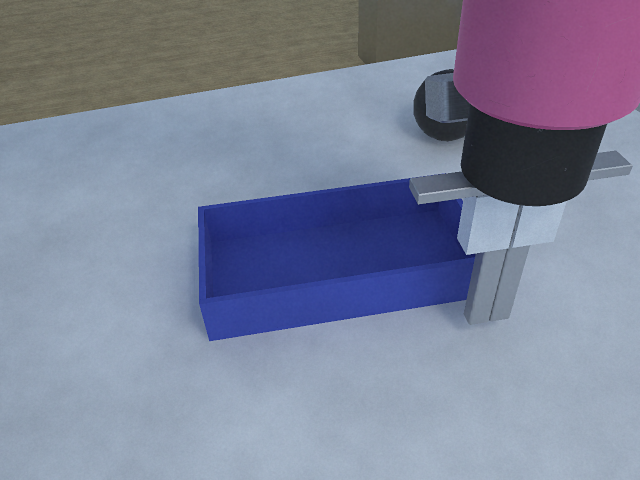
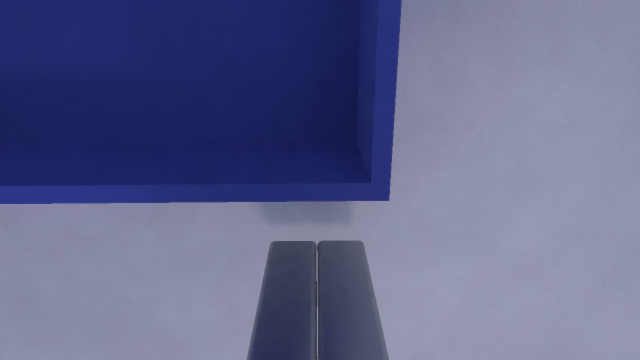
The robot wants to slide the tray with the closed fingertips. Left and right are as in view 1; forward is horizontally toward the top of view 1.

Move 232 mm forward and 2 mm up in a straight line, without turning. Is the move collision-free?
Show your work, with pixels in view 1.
Path of the gripper's tip: [486, 316] to [429, 120]
Height above the table: 13 mm to 15 mm
After 22 mm, a finger hits the tray at [483, 259].
Answer: No.
